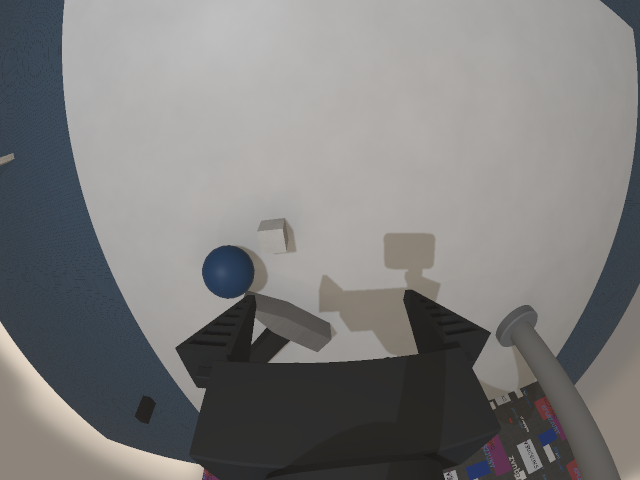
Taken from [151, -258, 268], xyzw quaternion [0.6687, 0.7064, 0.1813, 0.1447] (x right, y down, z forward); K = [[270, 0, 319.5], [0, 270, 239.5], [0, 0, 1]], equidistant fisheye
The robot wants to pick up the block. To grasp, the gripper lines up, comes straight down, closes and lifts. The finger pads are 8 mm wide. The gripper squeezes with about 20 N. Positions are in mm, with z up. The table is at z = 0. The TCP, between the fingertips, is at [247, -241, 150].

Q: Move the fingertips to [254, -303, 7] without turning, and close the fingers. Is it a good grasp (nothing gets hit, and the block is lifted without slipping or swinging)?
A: No

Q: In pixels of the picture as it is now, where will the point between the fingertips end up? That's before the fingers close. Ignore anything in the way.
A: [260, 213]

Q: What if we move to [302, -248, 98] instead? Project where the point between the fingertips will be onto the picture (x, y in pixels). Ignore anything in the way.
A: [312, 310]

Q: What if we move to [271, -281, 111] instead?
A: [269, 288]

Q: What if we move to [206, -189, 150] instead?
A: [434, 237]

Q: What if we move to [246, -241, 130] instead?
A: [328, 278]
